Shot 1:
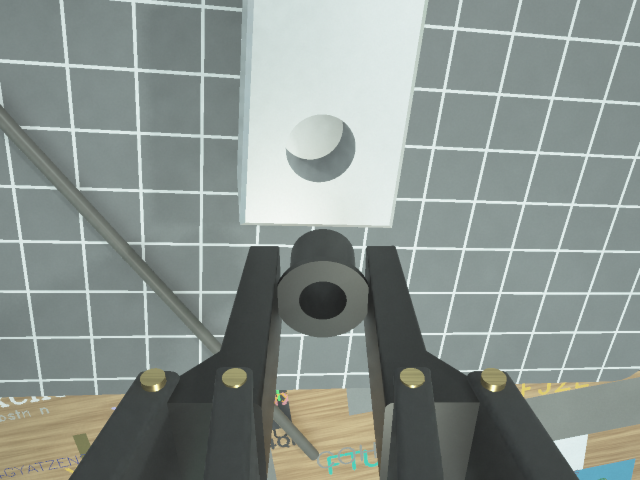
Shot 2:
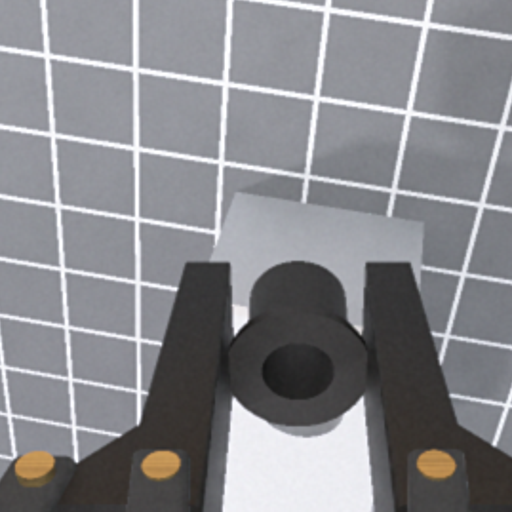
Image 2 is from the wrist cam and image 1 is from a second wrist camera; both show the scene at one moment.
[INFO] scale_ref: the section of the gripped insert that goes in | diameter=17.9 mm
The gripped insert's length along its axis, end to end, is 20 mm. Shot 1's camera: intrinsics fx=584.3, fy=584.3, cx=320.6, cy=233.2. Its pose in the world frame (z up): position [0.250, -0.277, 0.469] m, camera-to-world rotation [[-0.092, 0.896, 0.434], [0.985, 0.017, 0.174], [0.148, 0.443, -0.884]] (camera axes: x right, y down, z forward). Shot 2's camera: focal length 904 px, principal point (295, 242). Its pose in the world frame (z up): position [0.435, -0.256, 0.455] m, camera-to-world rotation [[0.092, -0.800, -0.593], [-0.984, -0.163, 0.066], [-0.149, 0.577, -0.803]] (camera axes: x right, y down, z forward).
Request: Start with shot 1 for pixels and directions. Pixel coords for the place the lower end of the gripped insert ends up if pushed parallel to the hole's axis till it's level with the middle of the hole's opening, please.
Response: (321, 251)
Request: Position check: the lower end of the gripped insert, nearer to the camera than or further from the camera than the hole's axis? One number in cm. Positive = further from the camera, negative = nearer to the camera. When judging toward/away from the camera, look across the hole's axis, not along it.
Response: 2.9
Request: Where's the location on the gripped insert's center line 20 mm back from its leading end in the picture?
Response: (322, 299)
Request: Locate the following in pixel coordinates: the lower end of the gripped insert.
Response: (322, 256)
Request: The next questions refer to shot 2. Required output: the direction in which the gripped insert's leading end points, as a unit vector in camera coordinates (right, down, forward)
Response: [0.00, -0.52, 0.86]
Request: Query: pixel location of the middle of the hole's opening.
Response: (299, 406)
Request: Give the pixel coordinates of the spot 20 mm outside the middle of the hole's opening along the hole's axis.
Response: (284, 482)
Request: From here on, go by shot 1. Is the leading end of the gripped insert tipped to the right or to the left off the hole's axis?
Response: right
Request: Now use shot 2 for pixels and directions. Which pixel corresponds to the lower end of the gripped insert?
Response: (297, 301)
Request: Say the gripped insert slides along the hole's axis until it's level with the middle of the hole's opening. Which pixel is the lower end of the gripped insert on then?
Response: (300, 291)
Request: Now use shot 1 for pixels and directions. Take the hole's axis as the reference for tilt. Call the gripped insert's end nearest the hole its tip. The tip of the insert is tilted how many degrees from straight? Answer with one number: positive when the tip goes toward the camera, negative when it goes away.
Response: +2°
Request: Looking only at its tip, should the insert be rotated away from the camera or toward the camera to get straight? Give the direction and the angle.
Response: Away from the camera, 2°
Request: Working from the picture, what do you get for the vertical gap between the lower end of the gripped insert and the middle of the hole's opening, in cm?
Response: 0.3 cm
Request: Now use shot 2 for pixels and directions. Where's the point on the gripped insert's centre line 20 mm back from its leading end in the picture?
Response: (298, 370)
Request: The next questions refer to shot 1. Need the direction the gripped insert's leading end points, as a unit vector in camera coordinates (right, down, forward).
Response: [0.00, -0.52, 0.86]
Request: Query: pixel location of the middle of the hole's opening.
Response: (320, 149)
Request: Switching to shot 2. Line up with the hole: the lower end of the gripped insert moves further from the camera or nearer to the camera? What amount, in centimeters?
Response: further, 3.0 cm
